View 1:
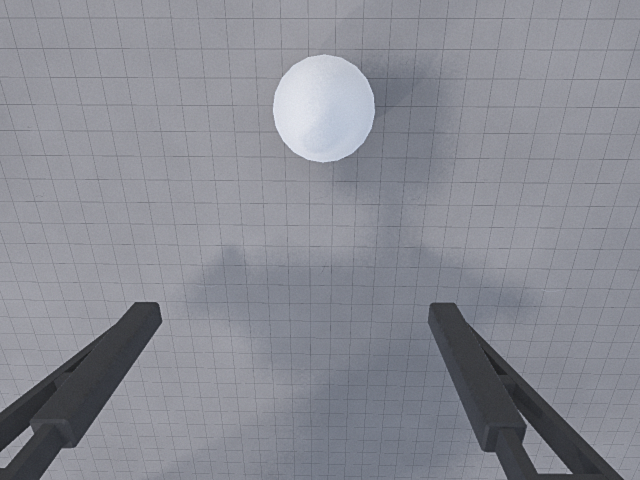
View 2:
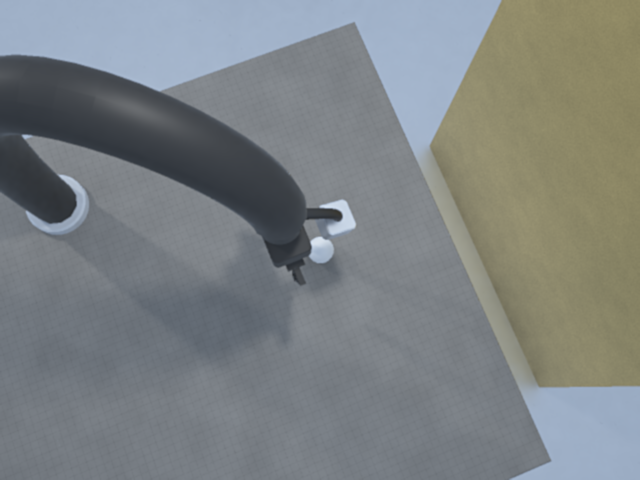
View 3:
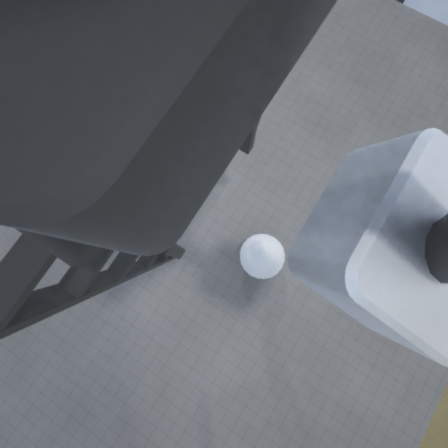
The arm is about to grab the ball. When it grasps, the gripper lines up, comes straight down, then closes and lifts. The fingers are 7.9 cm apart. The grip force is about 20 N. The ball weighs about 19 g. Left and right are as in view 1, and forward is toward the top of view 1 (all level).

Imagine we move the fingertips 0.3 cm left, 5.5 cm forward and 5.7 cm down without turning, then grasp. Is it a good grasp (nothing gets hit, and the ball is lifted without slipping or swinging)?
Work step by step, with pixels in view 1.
Open fingertips: (191, 105) and (398, 104)
Their height above the table: 2.2 cm
Way in: clear.
The fingers overlap it by 1.7 cm from their tips.
Width at the pads: 3.8 cm
Once gripped, the pads press on it about 10° from head-on.
Weight: about 19 g
Center of mass: (323, 111), 0.2 cm horizontally from the middle of where it's gripped
The pads can hold that.
Answer: Yes.
